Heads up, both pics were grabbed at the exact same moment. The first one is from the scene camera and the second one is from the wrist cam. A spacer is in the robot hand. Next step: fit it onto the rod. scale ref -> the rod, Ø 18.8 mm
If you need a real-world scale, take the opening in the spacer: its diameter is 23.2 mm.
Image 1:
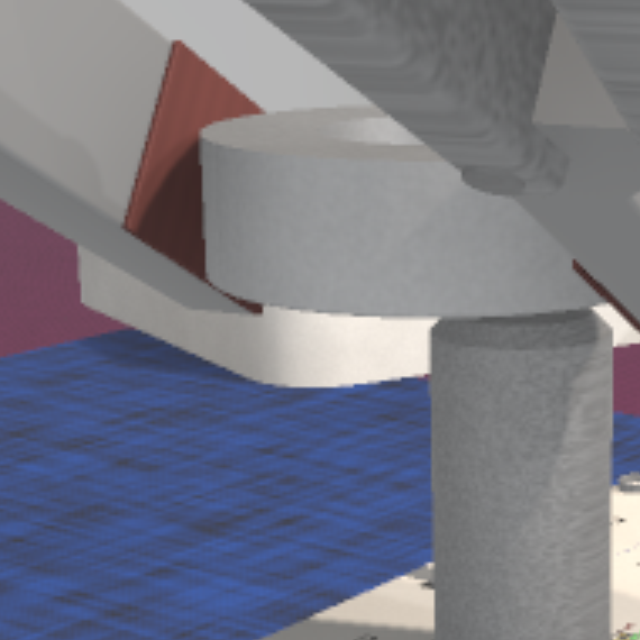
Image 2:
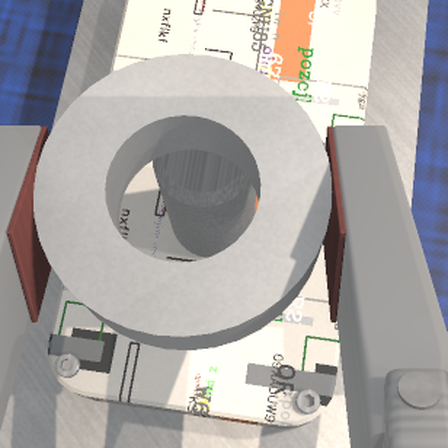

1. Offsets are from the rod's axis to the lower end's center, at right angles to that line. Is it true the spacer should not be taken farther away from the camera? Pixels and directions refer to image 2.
No

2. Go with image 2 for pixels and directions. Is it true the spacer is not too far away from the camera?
Yes

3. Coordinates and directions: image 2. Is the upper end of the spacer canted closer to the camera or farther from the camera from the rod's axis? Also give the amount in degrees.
0°
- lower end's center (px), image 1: x=443, y=271
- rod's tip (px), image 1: x=521, y=310
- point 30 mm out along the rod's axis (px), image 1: x=519, y=11
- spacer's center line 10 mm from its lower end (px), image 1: x=441, y=167
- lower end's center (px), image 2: x=189, y=214
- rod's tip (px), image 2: x=203, y=153
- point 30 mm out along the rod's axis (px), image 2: x=191, y=72
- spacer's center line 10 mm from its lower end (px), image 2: x=184, y=194
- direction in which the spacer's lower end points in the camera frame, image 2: [0.00, 0.33, 0.95]
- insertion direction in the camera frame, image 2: [0.00, 0.33, 0.95]
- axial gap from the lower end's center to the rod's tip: 6.2 mm
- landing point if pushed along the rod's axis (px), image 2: x=192, y=225
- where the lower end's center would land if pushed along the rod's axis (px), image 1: x=444, y=334

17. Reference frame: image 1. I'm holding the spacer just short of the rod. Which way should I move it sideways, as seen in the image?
Right.
